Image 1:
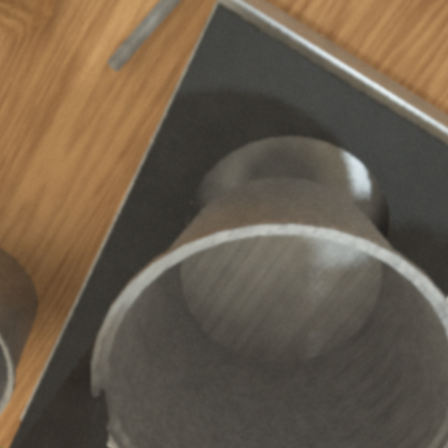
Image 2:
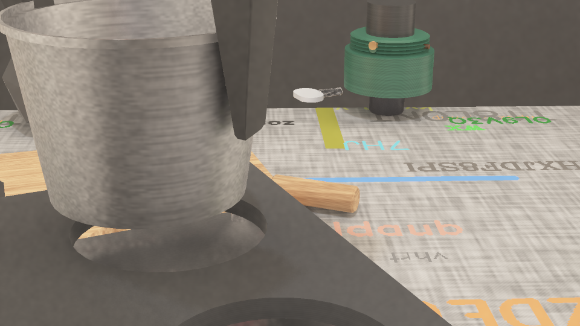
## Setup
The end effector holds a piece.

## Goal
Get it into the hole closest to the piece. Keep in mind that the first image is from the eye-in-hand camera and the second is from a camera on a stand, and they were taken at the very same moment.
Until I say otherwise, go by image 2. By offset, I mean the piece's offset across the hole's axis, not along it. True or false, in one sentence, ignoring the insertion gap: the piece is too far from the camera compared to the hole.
False, it is not too far from the camera.
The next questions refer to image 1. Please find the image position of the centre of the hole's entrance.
(289, 238)
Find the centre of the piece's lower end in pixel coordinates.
(281, 277)
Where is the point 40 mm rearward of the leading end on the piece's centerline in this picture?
(281, 375)
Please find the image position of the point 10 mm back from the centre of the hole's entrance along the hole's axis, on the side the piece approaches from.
(289, 255)
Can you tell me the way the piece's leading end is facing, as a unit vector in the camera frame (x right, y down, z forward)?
[0.00, -0.48, 0.88]
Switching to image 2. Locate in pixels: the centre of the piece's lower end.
(149, 188)
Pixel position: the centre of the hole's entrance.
(169, 226)
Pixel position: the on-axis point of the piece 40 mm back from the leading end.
(141, 39)
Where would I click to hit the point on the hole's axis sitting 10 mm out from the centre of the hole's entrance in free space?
(168, 192)
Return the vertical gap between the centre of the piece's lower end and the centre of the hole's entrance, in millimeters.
12.3 mm
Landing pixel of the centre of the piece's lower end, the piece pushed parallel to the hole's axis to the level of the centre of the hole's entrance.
(151, 231)
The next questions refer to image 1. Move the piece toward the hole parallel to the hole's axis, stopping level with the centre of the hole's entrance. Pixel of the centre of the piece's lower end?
(281, 256)
